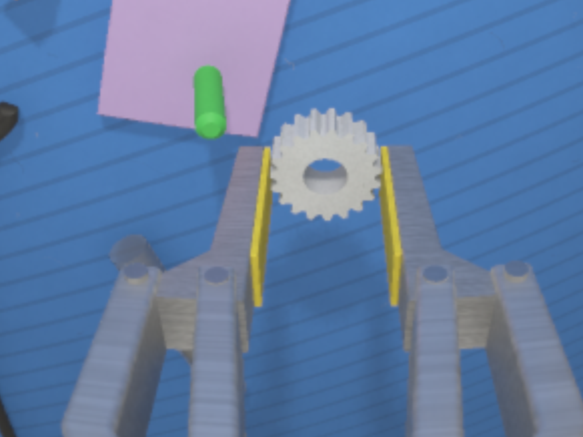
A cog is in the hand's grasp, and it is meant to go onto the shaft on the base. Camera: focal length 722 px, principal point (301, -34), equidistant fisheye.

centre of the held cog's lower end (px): (325, 154)
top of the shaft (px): (211, 130)
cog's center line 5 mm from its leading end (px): (325, 165)
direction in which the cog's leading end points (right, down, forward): [0.03, -0.32, 0.95]
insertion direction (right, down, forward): [-0.14, -0.33, 0.93]
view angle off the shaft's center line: 32°
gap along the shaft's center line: 7 mm
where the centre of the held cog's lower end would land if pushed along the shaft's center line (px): (320, 139)
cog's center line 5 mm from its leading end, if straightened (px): (328, 165)
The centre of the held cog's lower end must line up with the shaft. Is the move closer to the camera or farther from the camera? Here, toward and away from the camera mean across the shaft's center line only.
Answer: closer
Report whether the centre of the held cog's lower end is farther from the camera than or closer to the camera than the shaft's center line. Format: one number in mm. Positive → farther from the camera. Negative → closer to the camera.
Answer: 9
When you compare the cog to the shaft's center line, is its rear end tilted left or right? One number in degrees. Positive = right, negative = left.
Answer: -10
